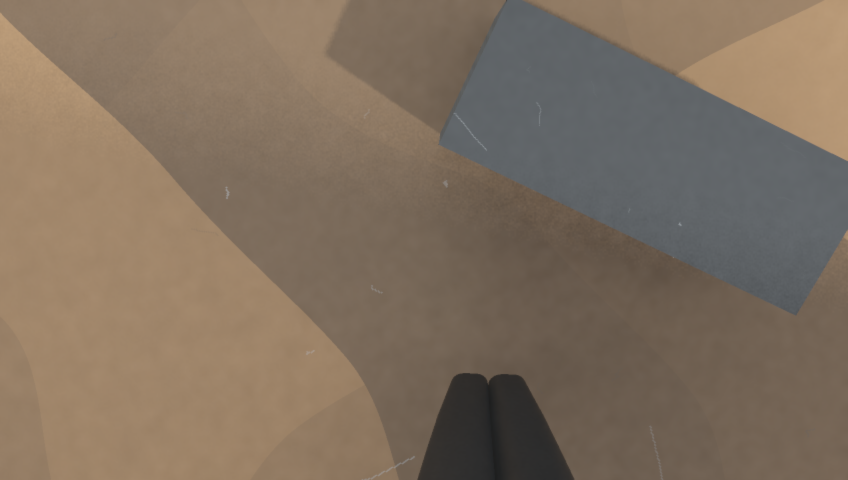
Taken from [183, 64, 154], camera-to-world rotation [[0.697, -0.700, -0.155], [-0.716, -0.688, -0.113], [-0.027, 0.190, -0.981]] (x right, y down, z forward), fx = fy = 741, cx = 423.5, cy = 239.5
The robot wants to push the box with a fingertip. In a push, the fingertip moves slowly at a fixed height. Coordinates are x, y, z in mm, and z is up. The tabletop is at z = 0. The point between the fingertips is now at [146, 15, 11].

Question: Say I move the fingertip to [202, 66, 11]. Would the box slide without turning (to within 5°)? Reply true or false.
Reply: false

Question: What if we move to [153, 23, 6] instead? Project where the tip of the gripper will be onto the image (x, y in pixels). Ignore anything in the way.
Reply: [483, 339]
